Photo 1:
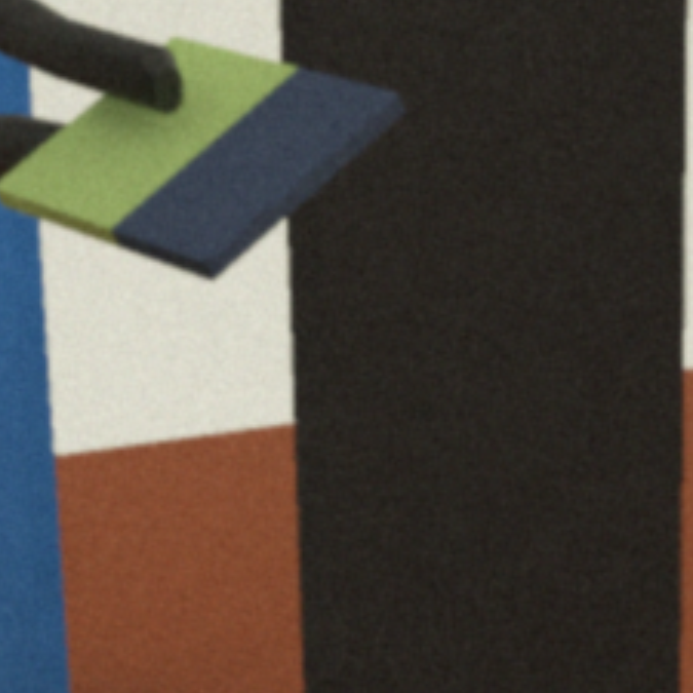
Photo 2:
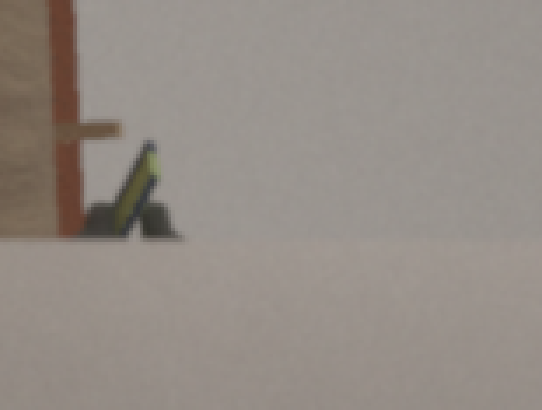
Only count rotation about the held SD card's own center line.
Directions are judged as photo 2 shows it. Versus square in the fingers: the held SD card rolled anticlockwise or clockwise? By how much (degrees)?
clockwise, 27°
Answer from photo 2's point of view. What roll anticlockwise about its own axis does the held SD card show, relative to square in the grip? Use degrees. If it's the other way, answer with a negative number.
-27
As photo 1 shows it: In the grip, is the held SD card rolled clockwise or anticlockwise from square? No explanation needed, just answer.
anticlockwise
